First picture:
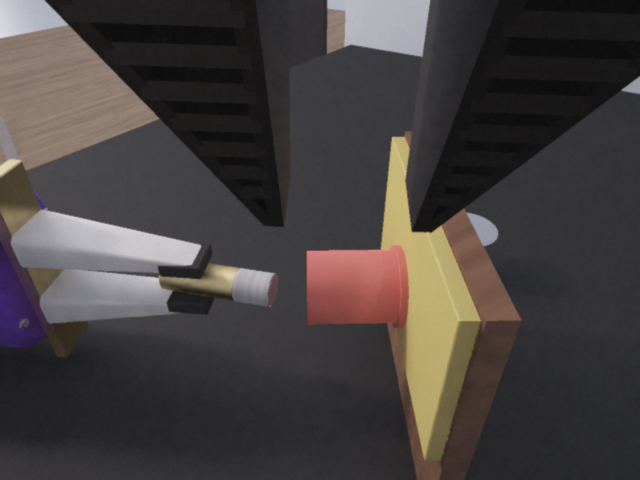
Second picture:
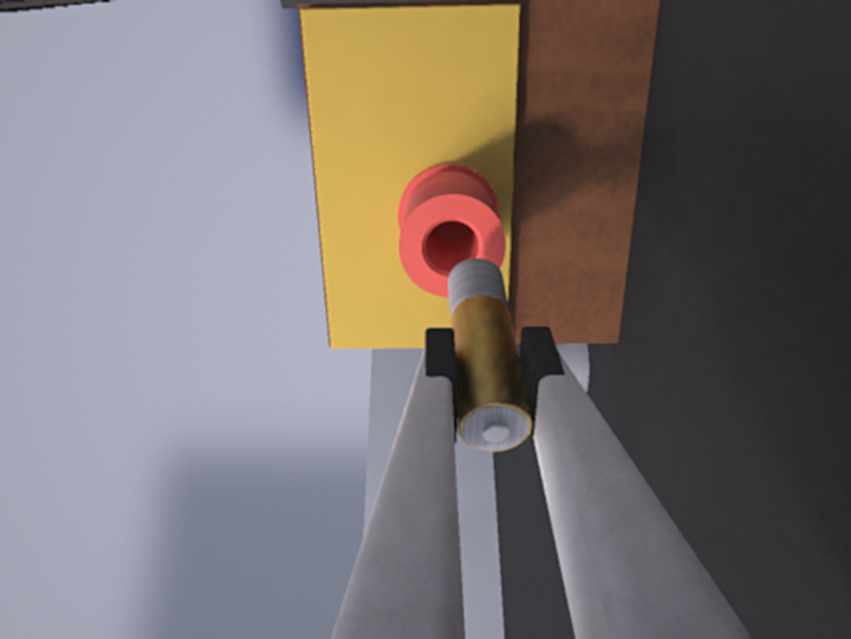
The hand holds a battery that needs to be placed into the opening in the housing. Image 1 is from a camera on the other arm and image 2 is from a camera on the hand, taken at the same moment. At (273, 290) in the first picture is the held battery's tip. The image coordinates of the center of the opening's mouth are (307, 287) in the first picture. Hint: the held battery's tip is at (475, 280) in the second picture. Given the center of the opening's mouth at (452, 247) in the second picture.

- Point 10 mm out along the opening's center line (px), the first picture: (282, 287)
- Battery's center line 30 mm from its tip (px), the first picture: (208, 279)
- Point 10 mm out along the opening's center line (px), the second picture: (453, 258)
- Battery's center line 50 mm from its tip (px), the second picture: (495, 429)
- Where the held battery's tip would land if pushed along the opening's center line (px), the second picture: (471, 263)
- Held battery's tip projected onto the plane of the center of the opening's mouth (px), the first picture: (307, 290)
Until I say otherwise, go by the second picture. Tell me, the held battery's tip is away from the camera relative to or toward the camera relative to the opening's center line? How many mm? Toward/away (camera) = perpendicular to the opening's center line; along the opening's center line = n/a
Away, 5 mm
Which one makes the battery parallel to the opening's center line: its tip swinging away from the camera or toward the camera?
Away
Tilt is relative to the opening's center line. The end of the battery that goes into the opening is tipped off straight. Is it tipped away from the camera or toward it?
toward
